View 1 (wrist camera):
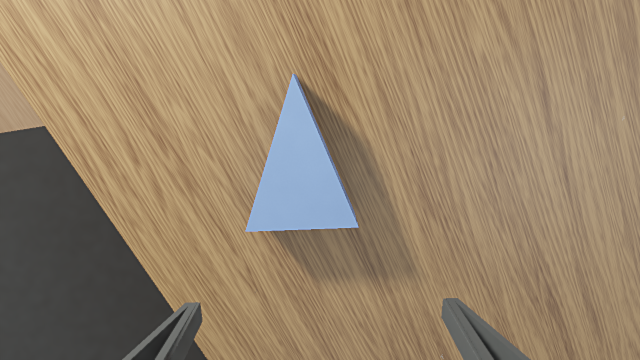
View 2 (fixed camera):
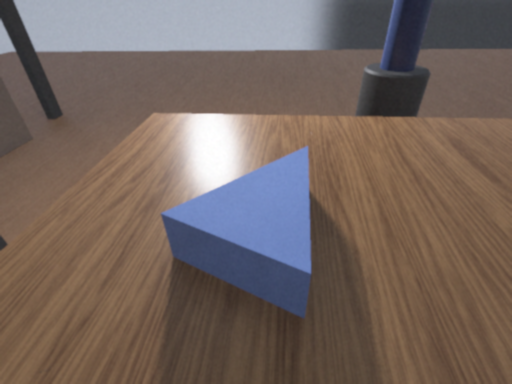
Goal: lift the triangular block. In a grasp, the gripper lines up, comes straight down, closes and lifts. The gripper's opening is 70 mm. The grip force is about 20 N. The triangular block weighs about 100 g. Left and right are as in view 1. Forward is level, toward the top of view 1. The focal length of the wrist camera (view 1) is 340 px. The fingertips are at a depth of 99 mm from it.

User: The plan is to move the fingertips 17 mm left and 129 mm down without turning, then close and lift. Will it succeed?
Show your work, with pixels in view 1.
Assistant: Open fingertips: (240, 184) and (346, 182)
Their height above the table: 24 mm
Way in: clear.
The fingers overlap it by 6 mm from their tips.
Width at the pads: 54 mm
Once gripped, the pads press on it about 20° from head-on.
Weight: about 100 g
Center of mass: (300, 175), 3 mm horizontally from the middle of where it's gripped
The pads can hold that.
Answer: Yes

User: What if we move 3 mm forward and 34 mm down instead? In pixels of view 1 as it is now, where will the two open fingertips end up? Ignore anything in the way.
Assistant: (230, 247) and (411, 244)

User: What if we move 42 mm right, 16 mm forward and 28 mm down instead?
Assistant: (341, 223) and (536, 220)

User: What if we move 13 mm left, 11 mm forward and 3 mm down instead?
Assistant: (158, 271) and (399, 267)
